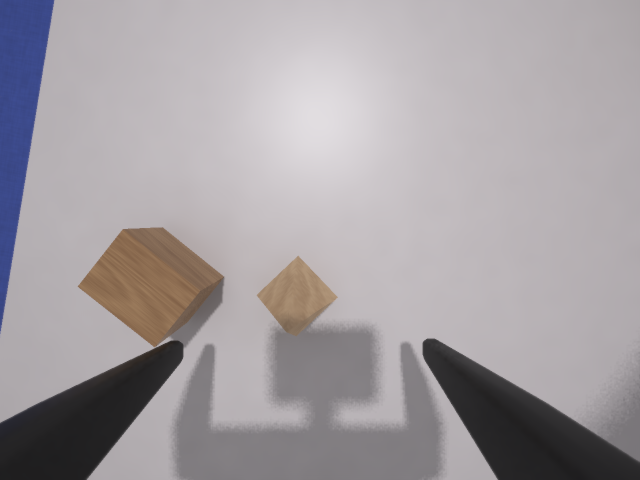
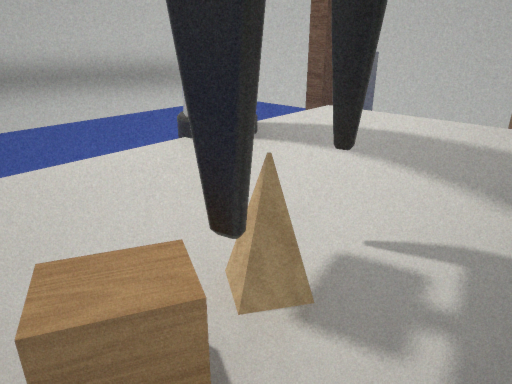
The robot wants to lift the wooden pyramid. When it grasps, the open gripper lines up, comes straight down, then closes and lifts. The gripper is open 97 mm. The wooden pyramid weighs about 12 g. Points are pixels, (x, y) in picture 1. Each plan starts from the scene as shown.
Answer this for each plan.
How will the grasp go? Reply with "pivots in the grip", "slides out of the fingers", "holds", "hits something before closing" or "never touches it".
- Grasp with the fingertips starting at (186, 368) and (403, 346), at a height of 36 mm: never touches it
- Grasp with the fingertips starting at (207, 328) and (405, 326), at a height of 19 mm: slides out of the fingers
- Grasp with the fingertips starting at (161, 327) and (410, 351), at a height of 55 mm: slides out of the fingers
